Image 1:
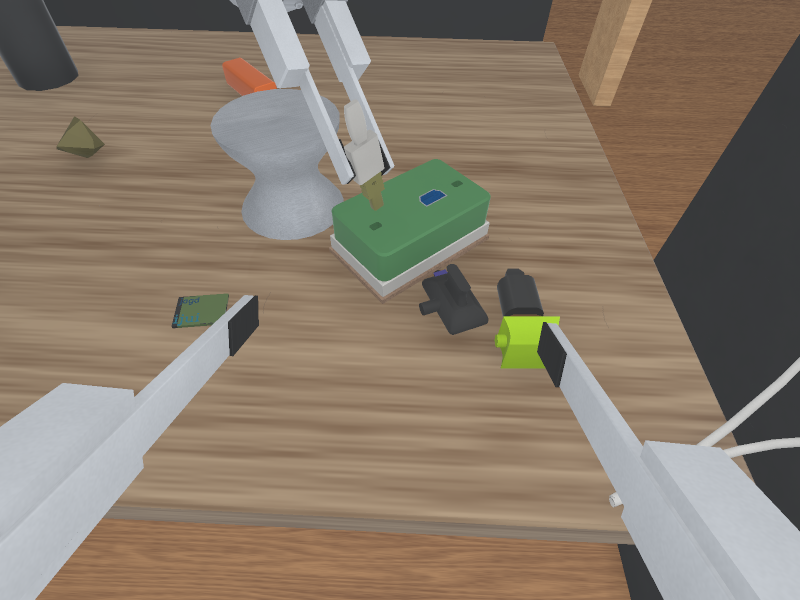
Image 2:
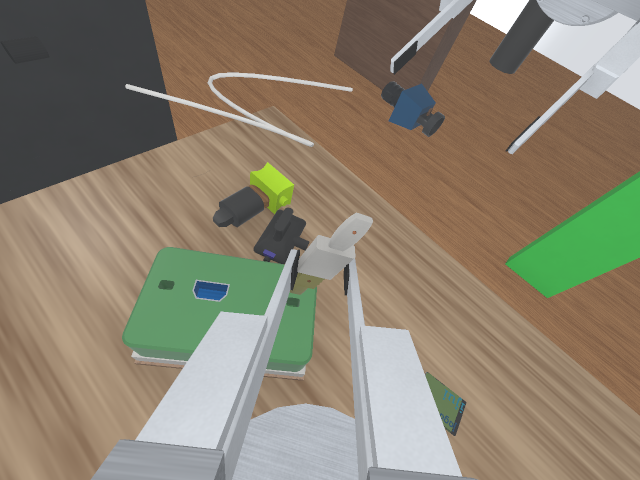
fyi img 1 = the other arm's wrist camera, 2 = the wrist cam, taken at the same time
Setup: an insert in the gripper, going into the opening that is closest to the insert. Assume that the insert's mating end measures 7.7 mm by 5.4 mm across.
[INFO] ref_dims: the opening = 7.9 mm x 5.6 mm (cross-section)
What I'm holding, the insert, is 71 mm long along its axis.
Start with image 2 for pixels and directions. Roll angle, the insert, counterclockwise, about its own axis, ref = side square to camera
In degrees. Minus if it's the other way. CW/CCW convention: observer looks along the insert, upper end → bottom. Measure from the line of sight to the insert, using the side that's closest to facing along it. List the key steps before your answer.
Across its bottom, its midline runs from (289, 288) to (302, 291)
Square to the camera, that would run from (290, 284) to (300, 294)
So it's rolled about 35° counterclockwise
Answer: 35
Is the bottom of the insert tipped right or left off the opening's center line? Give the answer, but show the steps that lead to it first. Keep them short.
Bottom at (295, 289)
50 mm back along its center line: (337, 246)
If it were straight, that would be at (313, 241)
The difference has a component of 24.6 px right
At about 2.4 px/mm, that's 24.6 / 2.4 = 10.3 mm
Its upper end leans asin(10.3 / 50) = 12° that way, so its bottom points left
Answer: left
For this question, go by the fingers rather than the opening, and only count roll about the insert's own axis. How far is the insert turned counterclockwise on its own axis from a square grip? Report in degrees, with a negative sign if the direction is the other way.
3
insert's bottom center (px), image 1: (377, 205)
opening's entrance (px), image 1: (375, 226)
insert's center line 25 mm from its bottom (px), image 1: (369, 175)
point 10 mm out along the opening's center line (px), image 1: (375, 213)
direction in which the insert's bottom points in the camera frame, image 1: [0.14, 0.52, 0.84]
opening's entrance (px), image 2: (293, 302)
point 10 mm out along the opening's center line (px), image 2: (295, 295)
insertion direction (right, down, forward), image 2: [-0.21, 0.54, 0.82]
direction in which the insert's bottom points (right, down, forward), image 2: [-0.41, 0.50, 0.76]
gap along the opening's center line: 16.5 mm
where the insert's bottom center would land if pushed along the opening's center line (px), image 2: (291, 300)
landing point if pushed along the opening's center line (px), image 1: (377, 226)
